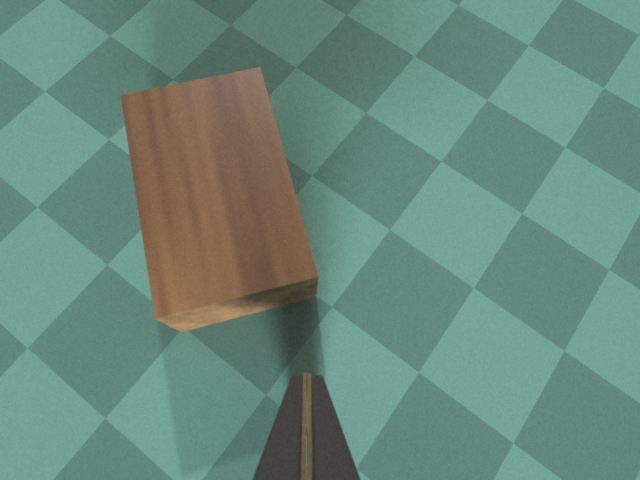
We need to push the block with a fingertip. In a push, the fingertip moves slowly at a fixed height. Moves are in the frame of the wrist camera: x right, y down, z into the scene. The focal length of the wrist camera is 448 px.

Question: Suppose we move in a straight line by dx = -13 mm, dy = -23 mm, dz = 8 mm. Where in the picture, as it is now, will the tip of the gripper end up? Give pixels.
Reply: [246, 287]

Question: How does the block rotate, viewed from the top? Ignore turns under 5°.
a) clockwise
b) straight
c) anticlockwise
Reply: b

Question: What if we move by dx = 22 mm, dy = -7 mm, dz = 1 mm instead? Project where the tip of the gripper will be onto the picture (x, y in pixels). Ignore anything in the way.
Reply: [416, 373]
